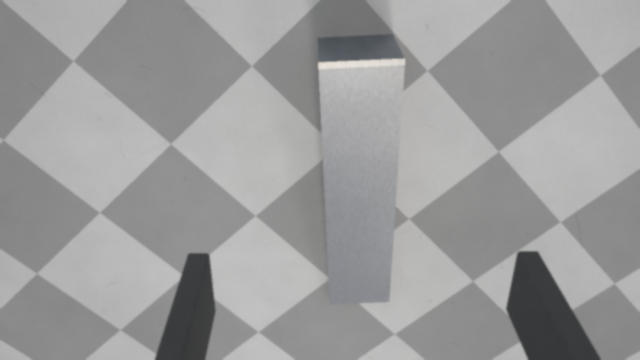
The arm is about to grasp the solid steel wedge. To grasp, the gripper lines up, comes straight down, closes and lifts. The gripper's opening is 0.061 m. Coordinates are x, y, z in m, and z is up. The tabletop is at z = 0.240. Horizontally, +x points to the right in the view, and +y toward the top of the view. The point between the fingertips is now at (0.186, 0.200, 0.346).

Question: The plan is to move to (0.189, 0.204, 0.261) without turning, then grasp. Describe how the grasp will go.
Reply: It's held firmly, and lifts cleanly.
